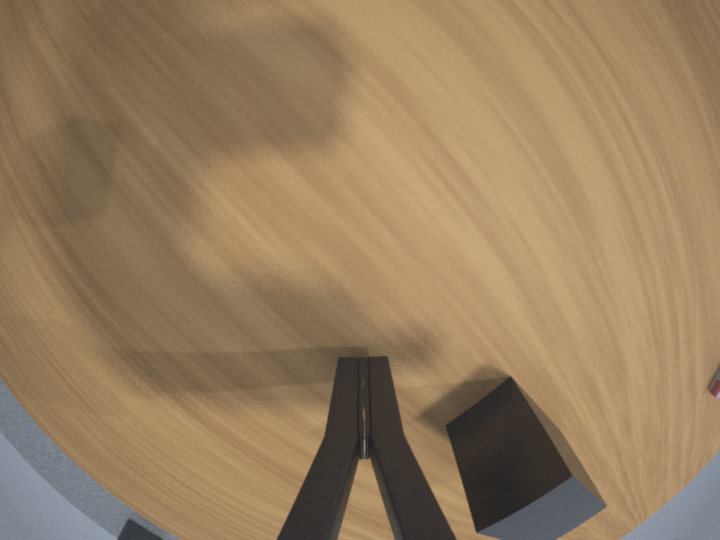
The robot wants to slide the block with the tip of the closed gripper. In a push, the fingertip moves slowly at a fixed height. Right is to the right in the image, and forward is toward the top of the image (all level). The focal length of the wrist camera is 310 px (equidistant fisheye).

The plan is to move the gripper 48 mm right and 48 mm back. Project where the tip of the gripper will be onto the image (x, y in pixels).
[473, 451]

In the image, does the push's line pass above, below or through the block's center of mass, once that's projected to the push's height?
Below it

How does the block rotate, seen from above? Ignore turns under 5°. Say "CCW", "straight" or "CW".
CCW

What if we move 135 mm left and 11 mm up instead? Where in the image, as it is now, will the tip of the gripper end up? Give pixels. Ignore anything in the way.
[59, 353]

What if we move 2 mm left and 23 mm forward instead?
[356, 309]

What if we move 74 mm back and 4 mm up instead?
[362, 495]
